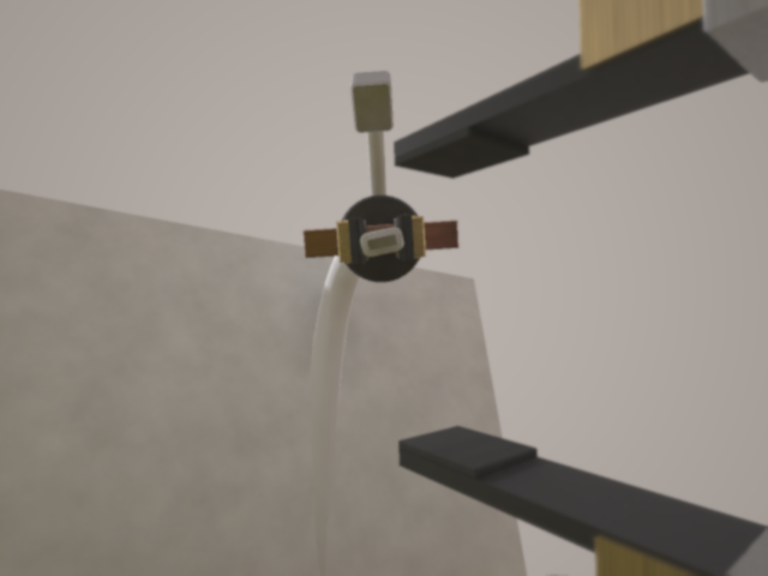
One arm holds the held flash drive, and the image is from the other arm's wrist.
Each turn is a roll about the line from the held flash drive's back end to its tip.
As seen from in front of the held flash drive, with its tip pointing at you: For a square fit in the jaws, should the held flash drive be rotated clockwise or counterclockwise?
Clockwise
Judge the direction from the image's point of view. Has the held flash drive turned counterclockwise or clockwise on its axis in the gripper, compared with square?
Counterclockwise
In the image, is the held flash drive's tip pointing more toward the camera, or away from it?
Toward
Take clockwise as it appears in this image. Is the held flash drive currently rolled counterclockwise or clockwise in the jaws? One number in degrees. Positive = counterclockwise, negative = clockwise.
9
